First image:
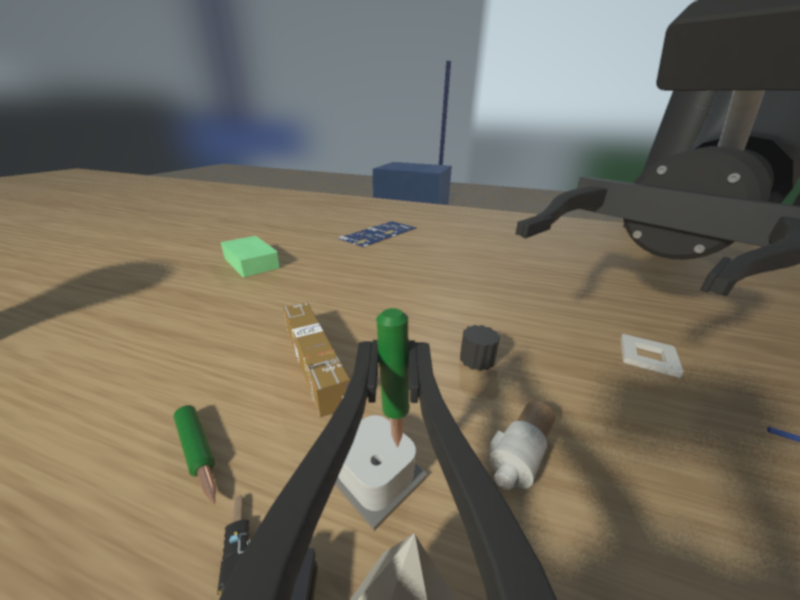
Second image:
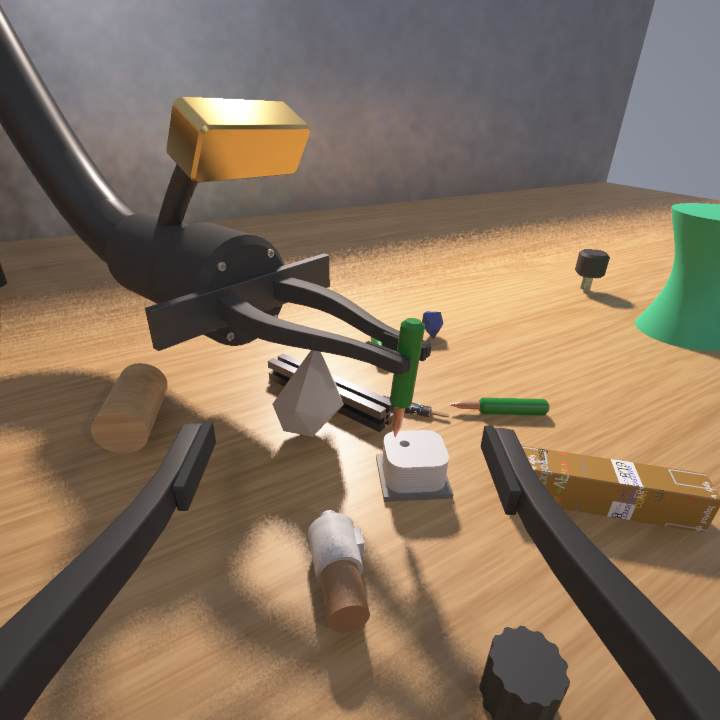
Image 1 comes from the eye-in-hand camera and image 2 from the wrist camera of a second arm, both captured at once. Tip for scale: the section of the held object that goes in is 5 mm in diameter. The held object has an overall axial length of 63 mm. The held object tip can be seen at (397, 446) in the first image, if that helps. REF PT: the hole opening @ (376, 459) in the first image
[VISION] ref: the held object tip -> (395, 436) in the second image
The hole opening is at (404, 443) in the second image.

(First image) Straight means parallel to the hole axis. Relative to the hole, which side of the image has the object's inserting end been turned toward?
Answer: Right

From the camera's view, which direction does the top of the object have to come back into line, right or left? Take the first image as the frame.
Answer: Right

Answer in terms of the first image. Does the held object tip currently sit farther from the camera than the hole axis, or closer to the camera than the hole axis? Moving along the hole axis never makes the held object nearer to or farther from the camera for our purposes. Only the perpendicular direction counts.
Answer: closer

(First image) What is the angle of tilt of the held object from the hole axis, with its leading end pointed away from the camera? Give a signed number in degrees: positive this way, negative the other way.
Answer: -3

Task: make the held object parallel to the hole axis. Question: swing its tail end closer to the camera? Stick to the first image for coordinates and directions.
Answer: yes
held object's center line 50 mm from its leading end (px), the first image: (393, 346)
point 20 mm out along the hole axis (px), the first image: (376, 428)
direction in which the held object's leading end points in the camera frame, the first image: [0.02, 0.89, 0.45]
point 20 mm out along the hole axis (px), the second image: (407, 412)
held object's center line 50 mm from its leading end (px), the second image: (409, 348)
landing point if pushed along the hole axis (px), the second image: (393, 451)
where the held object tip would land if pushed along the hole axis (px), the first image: (397, 461)
